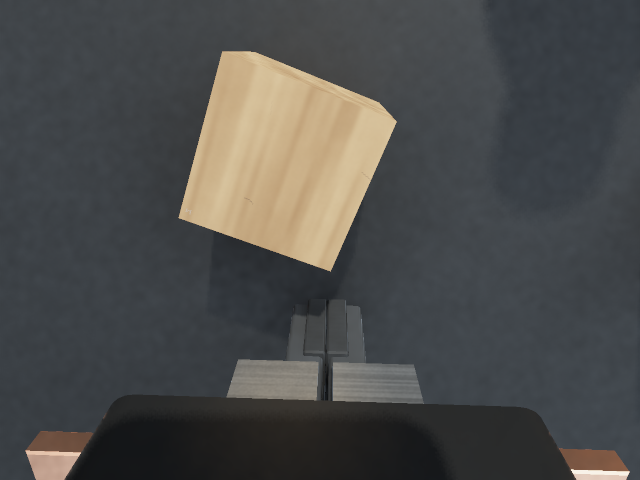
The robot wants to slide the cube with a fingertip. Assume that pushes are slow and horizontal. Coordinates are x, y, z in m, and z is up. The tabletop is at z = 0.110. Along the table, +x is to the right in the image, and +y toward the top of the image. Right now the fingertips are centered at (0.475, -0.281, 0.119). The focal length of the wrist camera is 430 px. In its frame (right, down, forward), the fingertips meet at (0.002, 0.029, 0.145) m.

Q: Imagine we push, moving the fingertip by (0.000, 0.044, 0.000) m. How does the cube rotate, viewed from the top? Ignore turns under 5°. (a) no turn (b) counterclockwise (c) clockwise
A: b

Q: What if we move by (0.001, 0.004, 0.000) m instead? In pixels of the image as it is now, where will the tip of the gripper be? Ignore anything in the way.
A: (328, 316)

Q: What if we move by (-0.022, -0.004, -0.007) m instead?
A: (265, 323)
